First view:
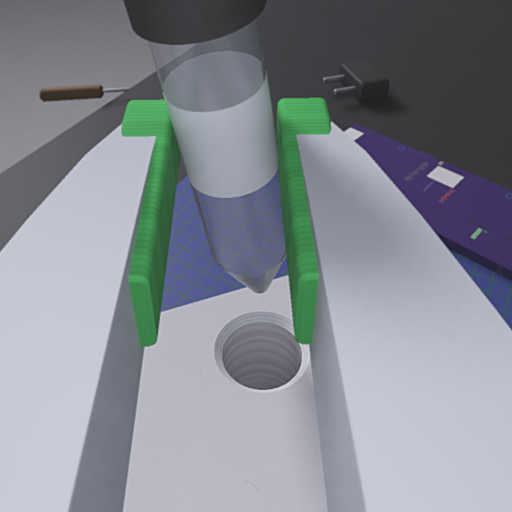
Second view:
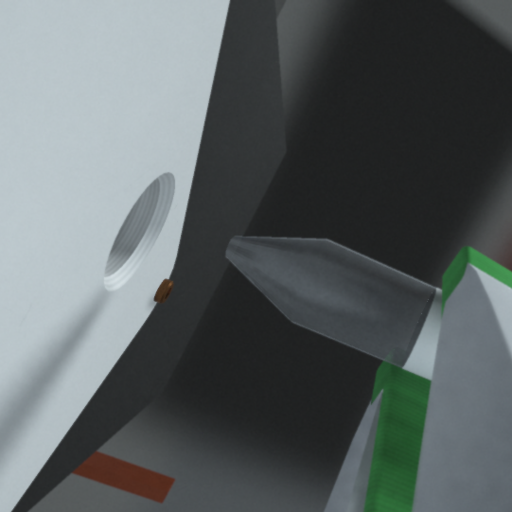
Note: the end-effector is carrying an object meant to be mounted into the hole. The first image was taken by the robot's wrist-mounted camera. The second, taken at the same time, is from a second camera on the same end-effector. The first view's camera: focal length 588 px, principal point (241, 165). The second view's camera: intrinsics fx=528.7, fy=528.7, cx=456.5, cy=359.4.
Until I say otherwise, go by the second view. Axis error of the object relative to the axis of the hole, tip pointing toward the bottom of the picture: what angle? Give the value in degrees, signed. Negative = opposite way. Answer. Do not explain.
4

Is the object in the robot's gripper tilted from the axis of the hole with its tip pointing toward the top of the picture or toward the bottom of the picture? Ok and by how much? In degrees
down, 4°

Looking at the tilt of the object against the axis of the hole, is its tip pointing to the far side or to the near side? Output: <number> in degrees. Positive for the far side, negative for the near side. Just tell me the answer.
10

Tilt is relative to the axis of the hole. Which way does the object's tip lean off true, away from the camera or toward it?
Away

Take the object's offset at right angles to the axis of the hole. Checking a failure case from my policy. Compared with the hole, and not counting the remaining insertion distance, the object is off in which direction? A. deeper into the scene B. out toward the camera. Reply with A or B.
A
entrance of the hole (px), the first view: (262, 349)
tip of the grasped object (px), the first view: (259, 285)
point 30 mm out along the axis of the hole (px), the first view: (264, 243)
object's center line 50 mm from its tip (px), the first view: (215, 87)
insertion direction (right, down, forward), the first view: [0.01, 0.81, 0.59]
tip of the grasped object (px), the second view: (231, 246)
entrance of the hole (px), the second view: (141, 232)
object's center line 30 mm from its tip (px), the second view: (396, 318)
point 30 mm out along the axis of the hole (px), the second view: (326, 323)
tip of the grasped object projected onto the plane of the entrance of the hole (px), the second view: (164, 212)
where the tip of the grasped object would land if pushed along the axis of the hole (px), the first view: (259, 320)

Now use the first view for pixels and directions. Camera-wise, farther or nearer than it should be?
Farther

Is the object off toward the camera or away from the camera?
away from the camera
